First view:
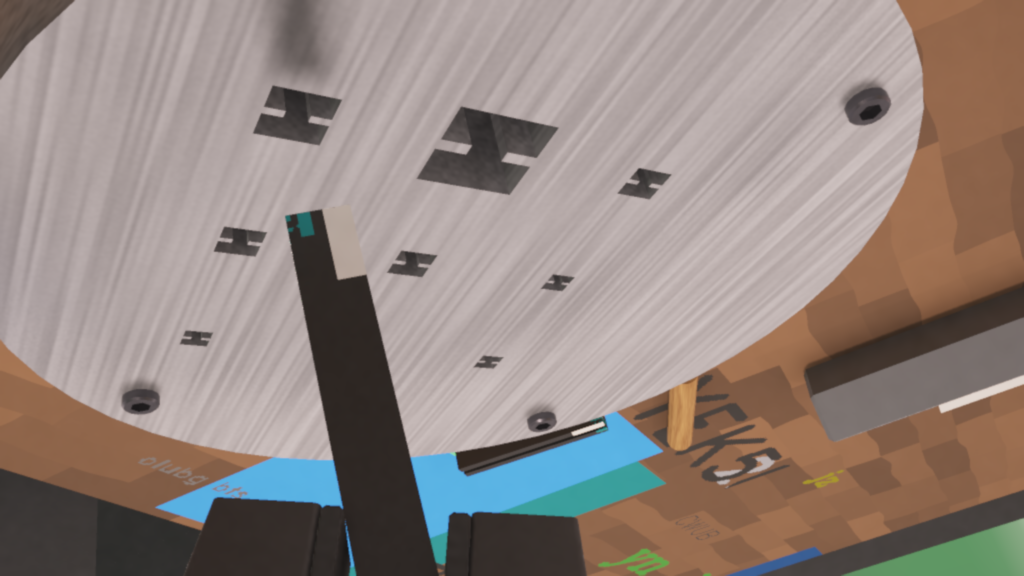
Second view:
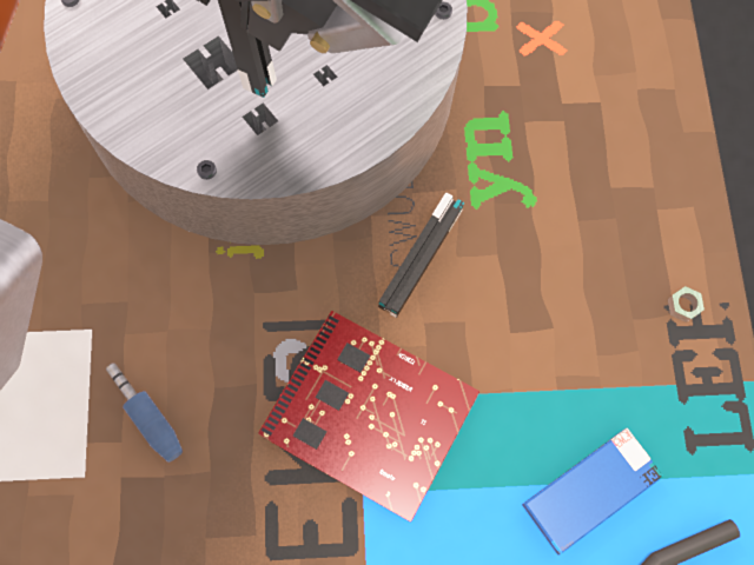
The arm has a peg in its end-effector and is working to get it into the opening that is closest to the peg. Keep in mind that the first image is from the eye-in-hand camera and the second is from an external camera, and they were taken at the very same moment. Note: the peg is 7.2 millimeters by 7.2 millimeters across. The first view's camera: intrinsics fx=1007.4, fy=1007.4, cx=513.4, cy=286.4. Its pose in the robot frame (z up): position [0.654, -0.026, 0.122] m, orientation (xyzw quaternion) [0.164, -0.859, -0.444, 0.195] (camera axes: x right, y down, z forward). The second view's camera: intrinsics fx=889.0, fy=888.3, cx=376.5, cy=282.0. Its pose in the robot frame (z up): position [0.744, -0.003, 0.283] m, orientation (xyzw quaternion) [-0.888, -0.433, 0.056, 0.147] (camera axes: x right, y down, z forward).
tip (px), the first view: (319, 227)
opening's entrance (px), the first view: (297, 116)
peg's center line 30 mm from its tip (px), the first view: (373, 472)
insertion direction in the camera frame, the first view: [-0.19, -0.83, 0.53]
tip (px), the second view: (259, 84)
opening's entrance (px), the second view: (260, 119)
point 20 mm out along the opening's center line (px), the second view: (253, 85)
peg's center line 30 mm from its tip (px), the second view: (242, 17)
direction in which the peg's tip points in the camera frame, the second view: [0.03, 0.38, 0.93]
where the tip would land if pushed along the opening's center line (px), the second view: (264, 106)
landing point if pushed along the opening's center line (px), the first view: (310, 139)

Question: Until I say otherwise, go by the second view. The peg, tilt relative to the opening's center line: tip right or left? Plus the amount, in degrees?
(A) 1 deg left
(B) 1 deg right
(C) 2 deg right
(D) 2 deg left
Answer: C

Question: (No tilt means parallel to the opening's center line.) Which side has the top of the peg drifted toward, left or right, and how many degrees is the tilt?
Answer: Left, 2°

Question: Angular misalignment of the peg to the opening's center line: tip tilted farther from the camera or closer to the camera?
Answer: closer

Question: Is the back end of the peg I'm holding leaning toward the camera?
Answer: No.

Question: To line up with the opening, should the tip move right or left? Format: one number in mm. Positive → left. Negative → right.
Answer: 1.9

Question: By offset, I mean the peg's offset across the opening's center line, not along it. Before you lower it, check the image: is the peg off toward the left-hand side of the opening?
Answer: No

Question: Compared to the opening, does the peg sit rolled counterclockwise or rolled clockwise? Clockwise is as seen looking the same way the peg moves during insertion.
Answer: counterclockwise

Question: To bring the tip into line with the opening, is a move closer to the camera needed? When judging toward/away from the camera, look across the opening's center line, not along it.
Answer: yes

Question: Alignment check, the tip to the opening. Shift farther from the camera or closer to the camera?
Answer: closer
